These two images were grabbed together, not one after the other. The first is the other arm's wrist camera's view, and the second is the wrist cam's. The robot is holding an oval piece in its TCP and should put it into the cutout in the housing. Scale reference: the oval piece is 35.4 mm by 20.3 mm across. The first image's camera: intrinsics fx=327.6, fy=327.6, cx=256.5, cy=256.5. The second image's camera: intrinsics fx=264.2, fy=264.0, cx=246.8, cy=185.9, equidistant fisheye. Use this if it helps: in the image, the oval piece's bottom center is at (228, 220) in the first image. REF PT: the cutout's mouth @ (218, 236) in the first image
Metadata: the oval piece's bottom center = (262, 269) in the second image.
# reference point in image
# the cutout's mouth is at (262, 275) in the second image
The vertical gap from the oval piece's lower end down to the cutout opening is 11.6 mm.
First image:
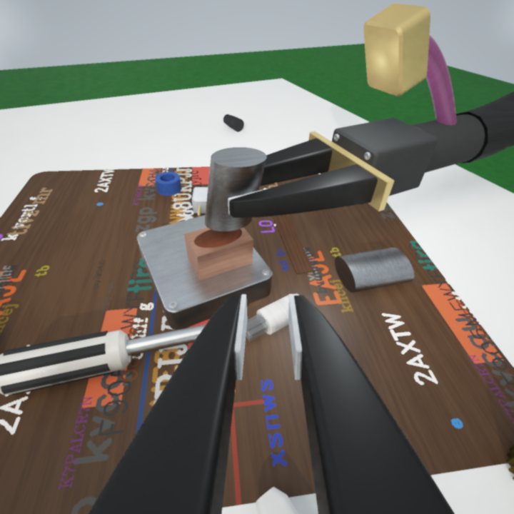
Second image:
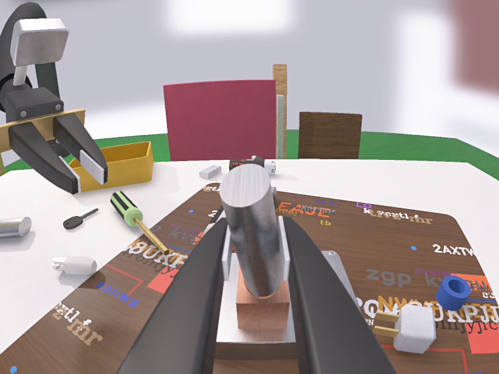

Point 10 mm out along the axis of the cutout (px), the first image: (218, 225)
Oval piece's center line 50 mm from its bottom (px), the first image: (239, 157)
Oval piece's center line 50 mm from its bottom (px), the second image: (244, 183)
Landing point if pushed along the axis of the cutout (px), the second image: (262, 285)
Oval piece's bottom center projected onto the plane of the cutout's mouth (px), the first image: (229, 233)
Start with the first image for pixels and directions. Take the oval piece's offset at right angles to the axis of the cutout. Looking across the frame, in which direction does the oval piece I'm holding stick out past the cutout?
To the right.
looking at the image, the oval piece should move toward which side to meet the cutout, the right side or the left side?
the left side
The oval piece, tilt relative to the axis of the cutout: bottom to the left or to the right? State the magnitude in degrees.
Left, 8 degrees
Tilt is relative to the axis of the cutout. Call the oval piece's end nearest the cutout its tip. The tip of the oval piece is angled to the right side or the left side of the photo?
It is angled to the left side.
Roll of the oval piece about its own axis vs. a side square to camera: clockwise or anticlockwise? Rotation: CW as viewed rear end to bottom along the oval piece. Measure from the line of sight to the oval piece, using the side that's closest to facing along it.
Anticlockwise
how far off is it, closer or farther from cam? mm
farther, 3.2 mm
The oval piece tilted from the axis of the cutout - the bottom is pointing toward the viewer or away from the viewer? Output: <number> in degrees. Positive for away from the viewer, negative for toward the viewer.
+6
